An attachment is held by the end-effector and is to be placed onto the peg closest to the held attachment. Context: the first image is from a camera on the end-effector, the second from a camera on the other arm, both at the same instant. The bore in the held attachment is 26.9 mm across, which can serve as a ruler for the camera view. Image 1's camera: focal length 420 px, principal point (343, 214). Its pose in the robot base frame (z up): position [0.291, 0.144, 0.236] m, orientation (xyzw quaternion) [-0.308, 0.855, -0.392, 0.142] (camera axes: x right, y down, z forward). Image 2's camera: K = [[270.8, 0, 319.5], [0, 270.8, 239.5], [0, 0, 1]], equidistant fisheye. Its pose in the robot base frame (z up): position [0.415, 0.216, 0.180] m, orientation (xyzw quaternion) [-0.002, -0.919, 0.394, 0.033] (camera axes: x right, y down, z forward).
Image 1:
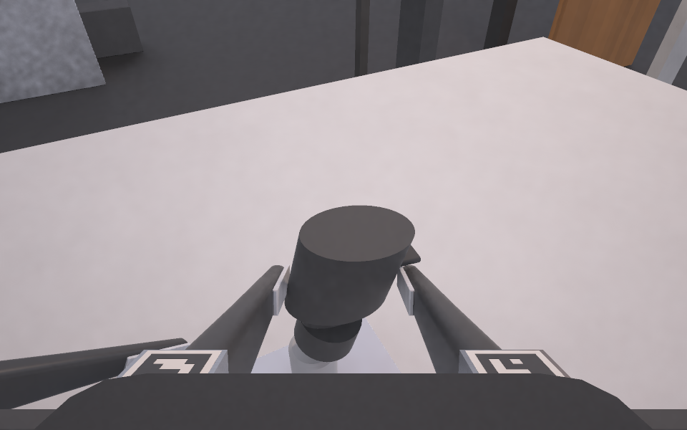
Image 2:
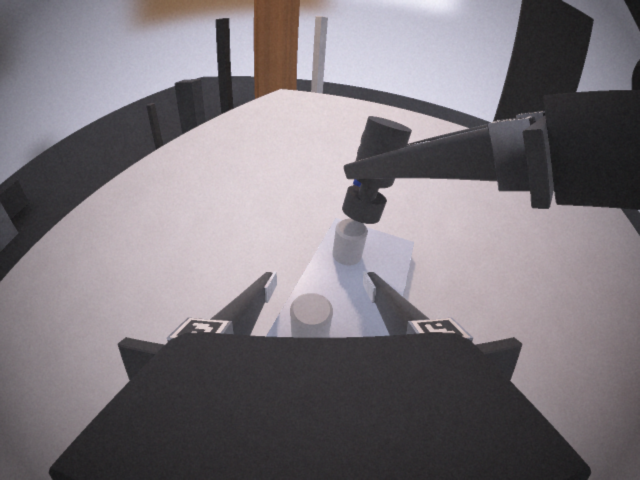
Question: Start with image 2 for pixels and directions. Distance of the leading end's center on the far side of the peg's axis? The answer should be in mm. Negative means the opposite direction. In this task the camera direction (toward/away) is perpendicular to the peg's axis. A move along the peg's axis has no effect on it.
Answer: 4
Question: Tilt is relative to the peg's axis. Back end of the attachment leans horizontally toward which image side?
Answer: Right
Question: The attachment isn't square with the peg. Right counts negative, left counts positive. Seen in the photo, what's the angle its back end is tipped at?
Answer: -7°
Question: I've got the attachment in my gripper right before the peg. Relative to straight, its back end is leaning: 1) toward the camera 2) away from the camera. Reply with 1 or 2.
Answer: 2
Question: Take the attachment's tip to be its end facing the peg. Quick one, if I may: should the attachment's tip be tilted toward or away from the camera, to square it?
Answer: Away
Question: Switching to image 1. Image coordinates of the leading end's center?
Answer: (324, 334)
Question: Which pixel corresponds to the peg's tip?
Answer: (312, 345)
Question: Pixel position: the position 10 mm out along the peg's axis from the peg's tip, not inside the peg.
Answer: (311, 333)
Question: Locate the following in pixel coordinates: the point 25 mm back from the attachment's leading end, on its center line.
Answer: (335, 302)
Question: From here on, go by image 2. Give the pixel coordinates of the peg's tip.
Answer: (352, 227)
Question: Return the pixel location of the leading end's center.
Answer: (361, 213)
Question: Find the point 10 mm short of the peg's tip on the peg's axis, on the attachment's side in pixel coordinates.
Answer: (354, 217)
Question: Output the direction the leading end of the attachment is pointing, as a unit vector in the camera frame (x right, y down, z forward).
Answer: [-0.22, 0.81, 0.55]
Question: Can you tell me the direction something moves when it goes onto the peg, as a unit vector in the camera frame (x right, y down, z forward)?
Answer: [-0.06, 0.72, 0.69]
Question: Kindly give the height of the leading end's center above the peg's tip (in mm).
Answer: 11
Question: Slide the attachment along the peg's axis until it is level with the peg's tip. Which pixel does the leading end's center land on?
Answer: (358, 224)
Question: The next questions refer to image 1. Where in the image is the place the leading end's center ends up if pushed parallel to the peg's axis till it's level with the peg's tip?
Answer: (324, 347)
